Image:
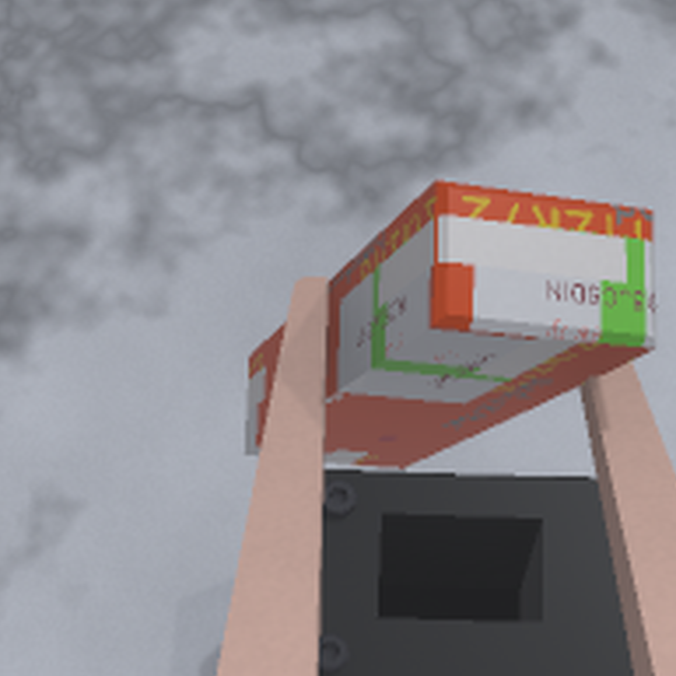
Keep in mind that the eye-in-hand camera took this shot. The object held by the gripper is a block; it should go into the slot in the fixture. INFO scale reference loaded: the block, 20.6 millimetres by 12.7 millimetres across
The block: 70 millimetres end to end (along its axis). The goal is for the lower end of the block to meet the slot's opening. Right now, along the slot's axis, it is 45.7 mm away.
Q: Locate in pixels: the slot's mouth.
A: (461,567)

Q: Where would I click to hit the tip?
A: (324,413)

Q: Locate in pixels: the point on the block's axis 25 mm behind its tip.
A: (386,373)

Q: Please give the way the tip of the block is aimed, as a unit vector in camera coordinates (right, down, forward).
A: [-0.29, 0.36, 0.89]

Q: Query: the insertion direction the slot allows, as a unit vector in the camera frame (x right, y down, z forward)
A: [0.00, 0.58, 0.81]

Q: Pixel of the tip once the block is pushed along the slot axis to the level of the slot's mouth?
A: (330,536)

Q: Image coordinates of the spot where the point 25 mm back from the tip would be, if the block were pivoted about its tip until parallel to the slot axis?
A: (320,321)

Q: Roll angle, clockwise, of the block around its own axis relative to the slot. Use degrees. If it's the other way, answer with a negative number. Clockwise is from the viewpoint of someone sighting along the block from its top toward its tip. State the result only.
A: -2.6

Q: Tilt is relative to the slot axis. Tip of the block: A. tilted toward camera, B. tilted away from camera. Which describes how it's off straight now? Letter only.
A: B

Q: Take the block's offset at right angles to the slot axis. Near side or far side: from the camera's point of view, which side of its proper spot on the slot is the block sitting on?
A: Far side

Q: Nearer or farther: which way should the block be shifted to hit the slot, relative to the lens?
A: Nearer

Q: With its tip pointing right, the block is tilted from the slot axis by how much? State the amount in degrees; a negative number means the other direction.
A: -18.0

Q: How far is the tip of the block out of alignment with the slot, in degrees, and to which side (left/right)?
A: 18.0 degrees, left

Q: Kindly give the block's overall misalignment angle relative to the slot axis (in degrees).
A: 21.7°
